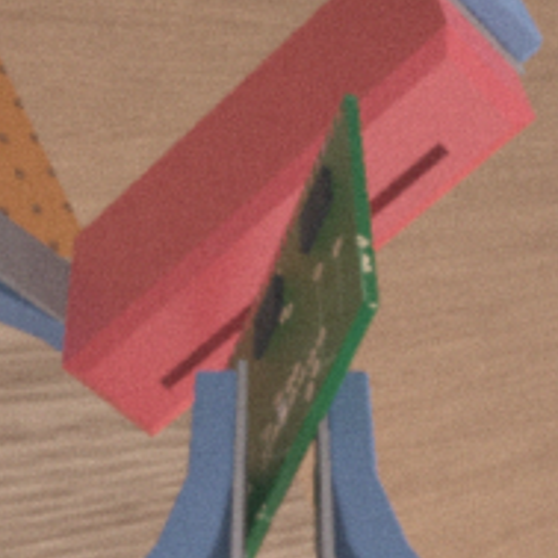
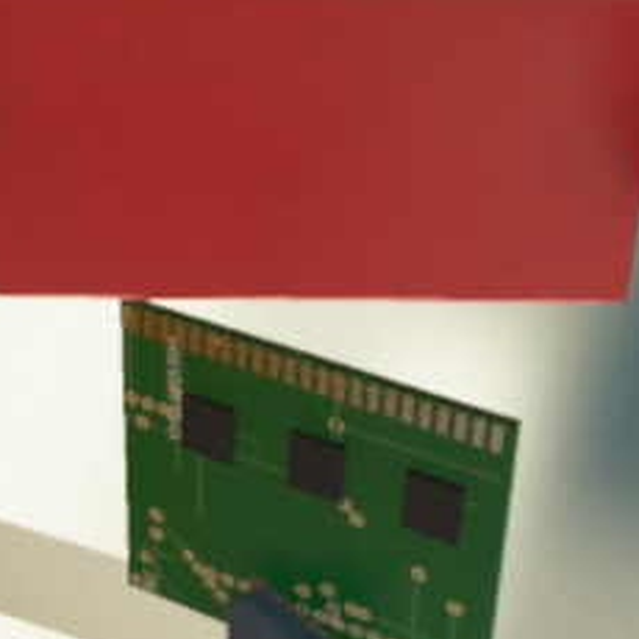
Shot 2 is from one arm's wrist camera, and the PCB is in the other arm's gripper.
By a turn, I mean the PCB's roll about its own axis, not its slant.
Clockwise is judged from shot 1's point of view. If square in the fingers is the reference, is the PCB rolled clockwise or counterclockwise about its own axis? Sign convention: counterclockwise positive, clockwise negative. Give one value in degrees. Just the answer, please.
-20.8
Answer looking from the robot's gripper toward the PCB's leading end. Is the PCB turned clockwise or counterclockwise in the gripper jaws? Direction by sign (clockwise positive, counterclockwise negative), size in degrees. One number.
20.8
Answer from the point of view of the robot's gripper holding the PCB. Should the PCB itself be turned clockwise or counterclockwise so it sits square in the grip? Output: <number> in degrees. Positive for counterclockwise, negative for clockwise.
20.8
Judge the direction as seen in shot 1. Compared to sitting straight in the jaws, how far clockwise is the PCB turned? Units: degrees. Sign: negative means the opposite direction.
20.8
